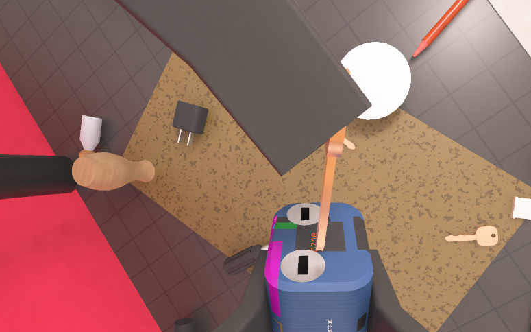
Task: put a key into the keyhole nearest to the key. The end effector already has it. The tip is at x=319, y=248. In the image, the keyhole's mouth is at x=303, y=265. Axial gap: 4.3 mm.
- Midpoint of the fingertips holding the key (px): x=332, y=136
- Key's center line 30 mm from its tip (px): x=332, y=147
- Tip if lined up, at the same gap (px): x=302, y=253
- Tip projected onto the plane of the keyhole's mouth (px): x=319, y=259

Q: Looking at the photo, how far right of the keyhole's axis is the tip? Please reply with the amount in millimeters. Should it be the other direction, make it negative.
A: 5

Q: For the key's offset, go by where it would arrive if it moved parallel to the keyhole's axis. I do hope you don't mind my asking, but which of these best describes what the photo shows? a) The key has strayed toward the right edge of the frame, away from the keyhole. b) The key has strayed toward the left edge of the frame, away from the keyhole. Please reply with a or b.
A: a

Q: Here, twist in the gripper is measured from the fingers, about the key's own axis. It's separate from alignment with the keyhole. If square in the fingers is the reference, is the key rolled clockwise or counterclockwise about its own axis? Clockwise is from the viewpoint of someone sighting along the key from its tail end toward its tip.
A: Counterclockwise

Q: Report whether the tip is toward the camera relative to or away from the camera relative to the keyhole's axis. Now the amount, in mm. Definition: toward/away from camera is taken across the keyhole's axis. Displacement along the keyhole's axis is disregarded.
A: Away, 2 mm

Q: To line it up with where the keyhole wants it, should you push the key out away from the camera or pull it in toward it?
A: Pull in

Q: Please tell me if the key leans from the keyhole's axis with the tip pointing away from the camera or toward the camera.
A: Toward

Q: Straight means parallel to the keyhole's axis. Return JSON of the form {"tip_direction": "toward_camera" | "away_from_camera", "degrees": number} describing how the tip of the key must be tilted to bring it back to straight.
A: {"tip_direction": "away_from_camera", "degrees": 7}

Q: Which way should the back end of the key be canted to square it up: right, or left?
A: It should be canted left.

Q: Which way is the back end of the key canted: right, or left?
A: It's canted right.
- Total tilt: 9°
